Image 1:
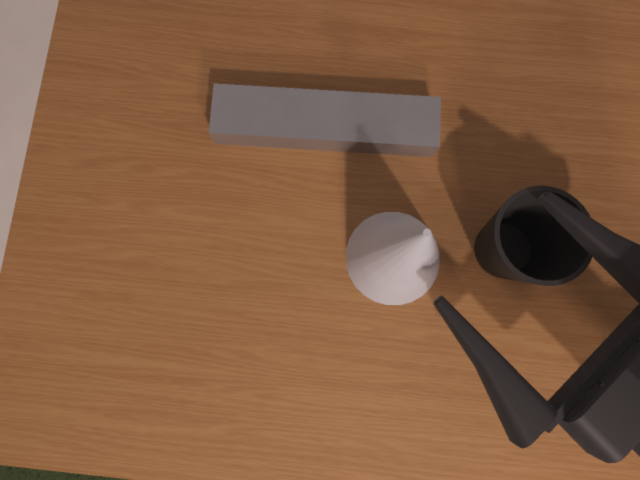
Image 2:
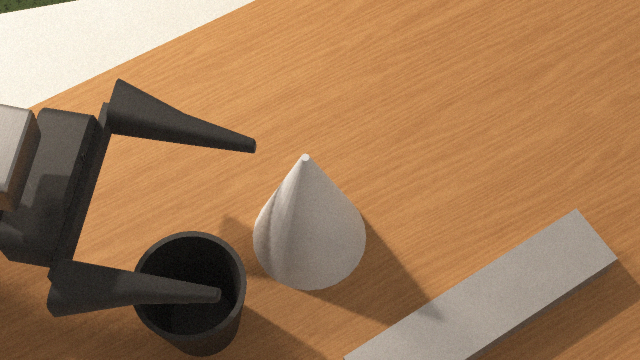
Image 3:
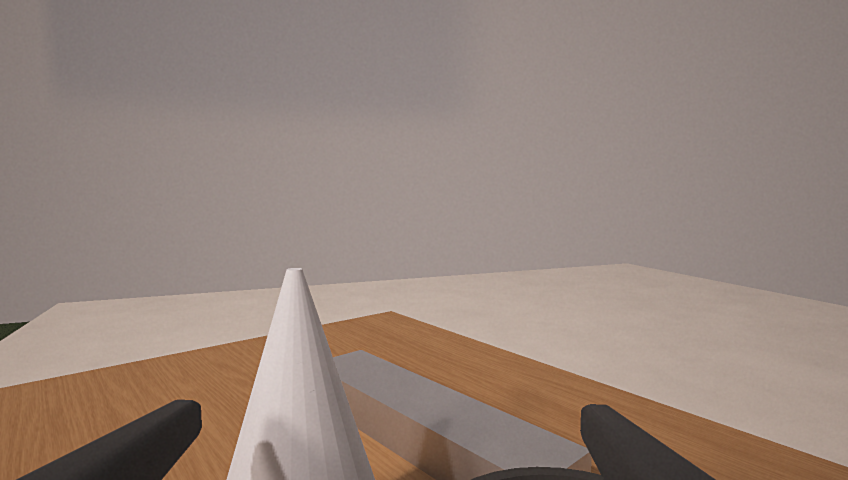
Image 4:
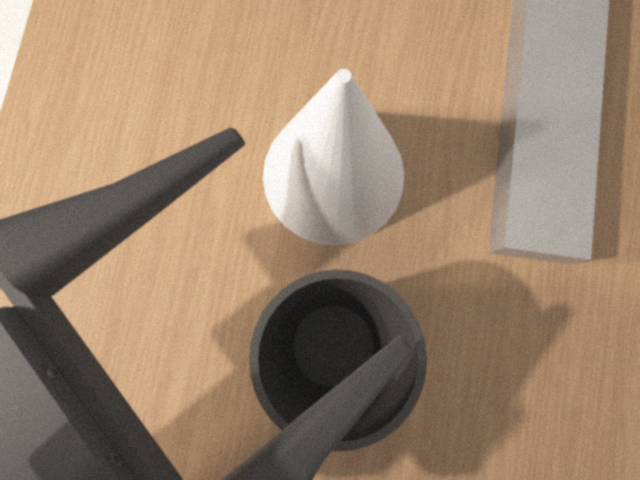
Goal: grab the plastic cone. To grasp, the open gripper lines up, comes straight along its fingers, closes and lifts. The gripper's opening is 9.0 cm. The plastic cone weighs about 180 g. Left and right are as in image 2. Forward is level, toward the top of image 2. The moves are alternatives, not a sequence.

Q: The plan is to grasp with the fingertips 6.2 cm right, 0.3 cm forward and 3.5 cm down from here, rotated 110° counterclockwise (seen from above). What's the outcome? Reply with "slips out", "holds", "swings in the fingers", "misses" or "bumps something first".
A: misses

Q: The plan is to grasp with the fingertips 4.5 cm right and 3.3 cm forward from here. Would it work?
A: Yes.
